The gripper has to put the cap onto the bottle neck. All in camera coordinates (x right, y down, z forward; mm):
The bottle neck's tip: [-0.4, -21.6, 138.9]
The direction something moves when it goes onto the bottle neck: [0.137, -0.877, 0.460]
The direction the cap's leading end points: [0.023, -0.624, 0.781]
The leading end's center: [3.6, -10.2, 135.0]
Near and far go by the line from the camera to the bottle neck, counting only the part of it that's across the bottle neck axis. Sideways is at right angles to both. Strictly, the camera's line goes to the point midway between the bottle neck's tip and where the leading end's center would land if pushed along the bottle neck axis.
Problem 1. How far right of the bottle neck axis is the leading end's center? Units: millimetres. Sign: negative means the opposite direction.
5.7
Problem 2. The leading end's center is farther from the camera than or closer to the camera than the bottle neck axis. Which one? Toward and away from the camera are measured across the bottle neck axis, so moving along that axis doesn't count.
Farther
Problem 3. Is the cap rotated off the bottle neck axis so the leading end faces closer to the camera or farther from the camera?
Farther
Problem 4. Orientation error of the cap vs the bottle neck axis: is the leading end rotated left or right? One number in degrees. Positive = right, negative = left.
-4
